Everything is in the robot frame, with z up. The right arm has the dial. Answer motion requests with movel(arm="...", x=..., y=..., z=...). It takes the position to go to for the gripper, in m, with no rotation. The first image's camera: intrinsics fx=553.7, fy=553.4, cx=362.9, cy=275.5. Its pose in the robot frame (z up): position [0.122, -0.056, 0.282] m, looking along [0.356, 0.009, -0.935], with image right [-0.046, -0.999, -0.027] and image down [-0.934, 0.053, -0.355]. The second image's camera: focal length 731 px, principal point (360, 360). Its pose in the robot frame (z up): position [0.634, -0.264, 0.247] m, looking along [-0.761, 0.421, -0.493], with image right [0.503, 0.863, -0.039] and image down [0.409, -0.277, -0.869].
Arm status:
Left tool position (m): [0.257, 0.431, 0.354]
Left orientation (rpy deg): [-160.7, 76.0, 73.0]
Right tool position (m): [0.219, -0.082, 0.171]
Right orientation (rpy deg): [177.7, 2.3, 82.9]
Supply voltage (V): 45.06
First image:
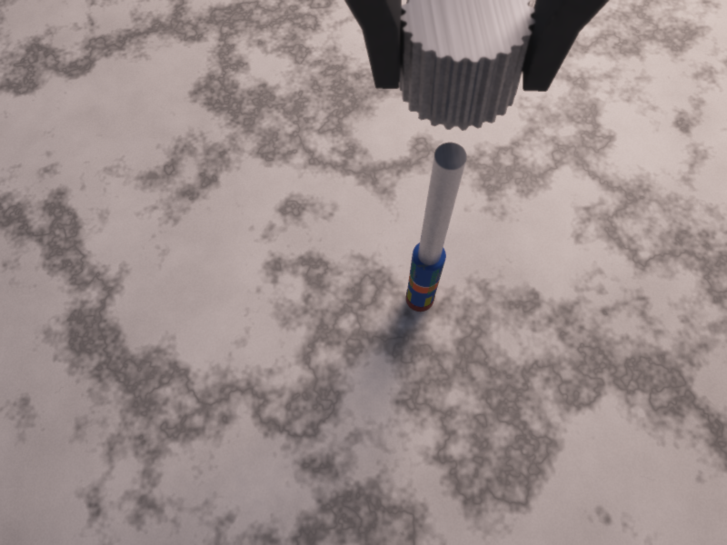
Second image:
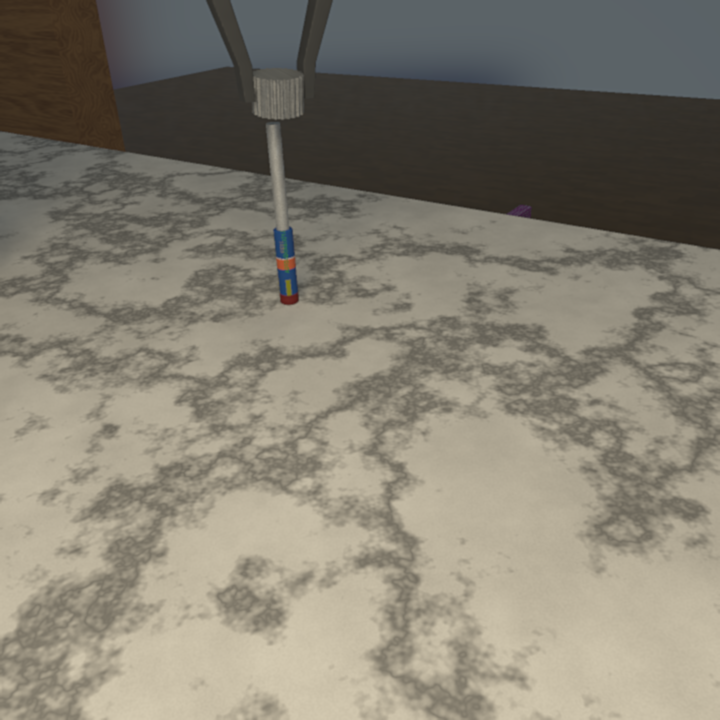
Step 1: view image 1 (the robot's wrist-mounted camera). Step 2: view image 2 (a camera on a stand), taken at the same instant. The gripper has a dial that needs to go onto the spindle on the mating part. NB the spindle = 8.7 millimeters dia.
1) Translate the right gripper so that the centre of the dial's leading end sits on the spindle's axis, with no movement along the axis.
movel(arm="right", x=0.204, y=-0.080, z=0.171)

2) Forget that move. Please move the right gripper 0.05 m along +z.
movel(arm="right", x=0.219, y=-0.082, z=0.221)
